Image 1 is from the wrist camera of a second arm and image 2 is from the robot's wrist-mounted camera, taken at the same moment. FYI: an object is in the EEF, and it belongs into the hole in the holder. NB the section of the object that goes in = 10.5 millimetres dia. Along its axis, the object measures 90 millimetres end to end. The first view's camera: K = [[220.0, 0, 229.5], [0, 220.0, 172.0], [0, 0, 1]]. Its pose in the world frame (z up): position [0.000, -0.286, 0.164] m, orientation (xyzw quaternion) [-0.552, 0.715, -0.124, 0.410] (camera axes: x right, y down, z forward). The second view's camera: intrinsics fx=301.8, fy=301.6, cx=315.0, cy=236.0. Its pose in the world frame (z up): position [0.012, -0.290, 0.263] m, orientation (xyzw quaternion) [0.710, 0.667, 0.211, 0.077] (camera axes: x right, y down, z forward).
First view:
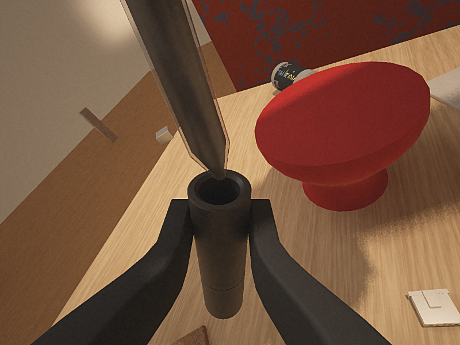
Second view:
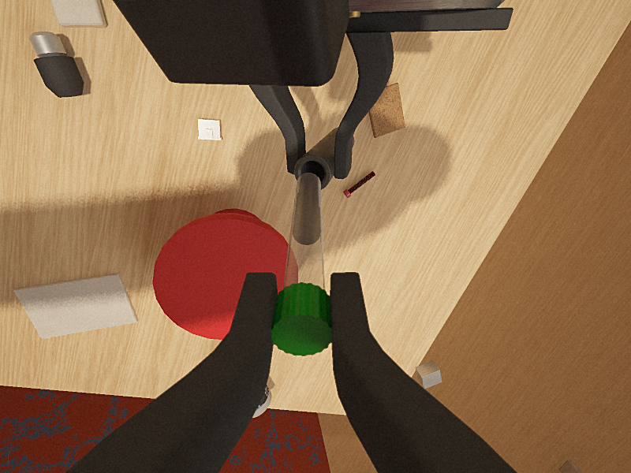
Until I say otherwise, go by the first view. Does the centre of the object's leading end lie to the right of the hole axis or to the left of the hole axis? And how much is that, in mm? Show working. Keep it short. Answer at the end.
Leading end at (220, 177), hole at (219, 186)
Gap along the axis ≈ 3.3 mm
Pushed straight in, it lands at (221, 186)
Its miss has a component of 1.6 px to the right
Scale that way ≈ 3.61 px/mm
Offset = 1.6 / 3.61 = 0.4 mm
So: 0.4 mm right
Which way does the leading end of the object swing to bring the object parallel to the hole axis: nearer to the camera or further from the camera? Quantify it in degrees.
3° further
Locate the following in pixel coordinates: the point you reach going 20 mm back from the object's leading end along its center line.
(193, 106)
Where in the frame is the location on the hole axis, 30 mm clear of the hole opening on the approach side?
(214, 70)
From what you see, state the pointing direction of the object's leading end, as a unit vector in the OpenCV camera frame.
[0.27, 0.79, 0.56]
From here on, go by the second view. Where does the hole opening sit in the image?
(312, 173)
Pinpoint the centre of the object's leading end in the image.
(309, 176)
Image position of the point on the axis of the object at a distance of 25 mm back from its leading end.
(308, 199)
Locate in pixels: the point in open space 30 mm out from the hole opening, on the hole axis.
(290, 198)
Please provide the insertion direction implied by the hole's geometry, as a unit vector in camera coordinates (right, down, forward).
[0.27, -0.49, 0.83]
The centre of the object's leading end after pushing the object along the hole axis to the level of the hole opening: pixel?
(311, 173)
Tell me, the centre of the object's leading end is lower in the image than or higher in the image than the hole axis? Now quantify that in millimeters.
0.0 mm
